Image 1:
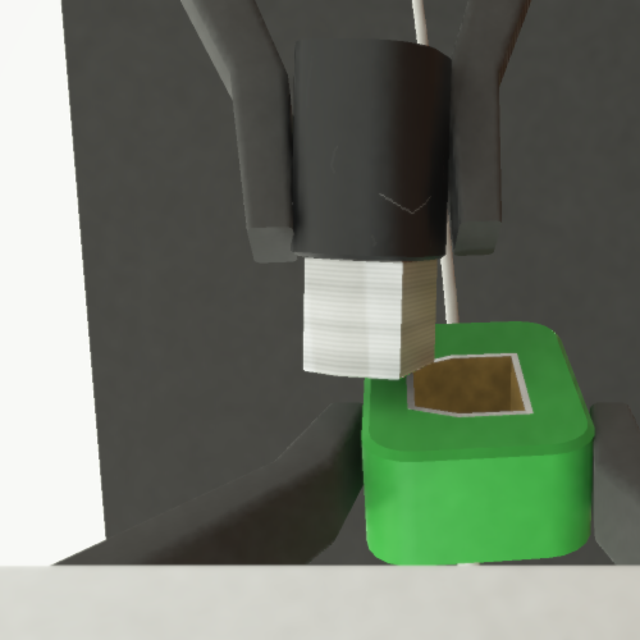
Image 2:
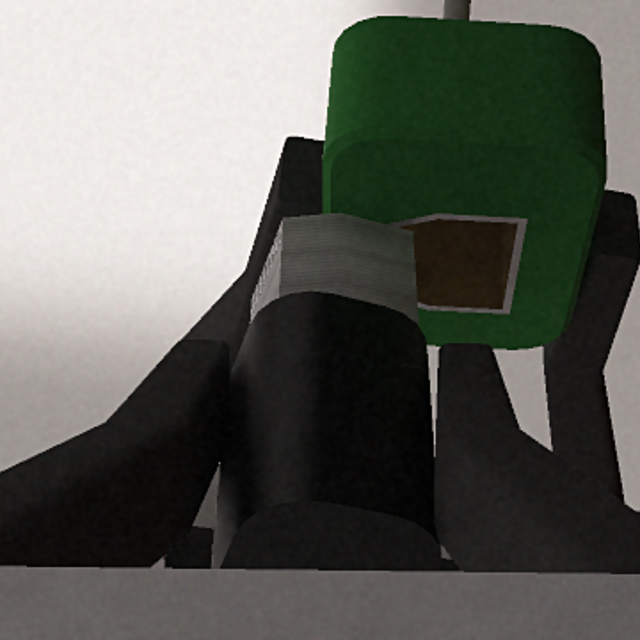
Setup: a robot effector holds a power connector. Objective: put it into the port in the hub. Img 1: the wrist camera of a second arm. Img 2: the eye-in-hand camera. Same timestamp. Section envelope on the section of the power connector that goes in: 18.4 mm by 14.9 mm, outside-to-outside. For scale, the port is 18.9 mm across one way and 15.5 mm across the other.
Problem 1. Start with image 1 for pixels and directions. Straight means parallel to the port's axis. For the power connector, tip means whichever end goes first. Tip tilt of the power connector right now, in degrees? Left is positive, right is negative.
+3°
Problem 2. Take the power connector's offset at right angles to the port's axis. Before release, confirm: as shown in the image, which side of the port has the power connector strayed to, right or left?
Left
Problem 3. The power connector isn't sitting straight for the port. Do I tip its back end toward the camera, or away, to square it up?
Toward
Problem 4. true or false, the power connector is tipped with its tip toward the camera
true
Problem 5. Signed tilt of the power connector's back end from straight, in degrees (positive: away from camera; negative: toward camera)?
+17°
